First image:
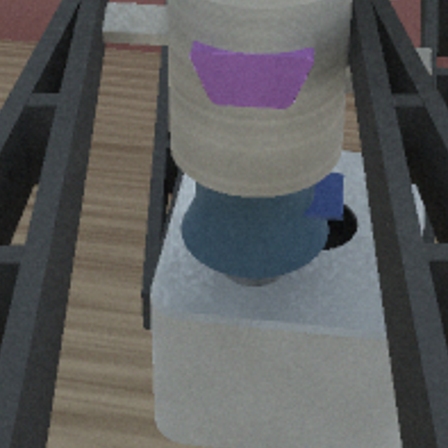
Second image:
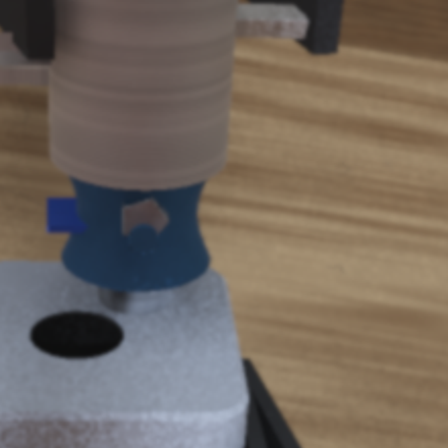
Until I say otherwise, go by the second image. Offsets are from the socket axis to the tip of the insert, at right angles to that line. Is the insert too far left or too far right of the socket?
right
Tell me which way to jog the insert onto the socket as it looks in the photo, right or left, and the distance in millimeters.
Left, 7 millimeters
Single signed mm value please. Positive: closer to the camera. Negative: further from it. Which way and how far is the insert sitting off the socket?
-9
